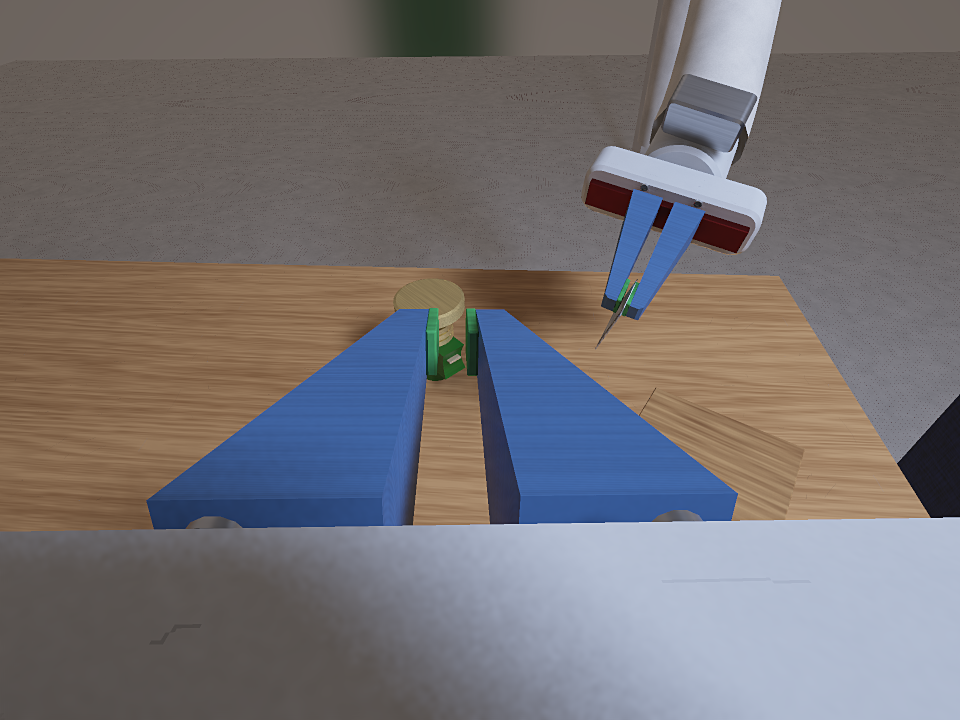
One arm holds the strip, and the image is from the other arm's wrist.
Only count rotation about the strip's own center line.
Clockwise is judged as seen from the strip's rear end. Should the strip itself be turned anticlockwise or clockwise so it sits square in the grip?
Clockwise
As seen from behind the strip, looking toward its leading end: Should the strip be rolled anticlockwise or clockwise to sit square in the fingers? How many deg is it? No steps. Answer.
13° clockwise
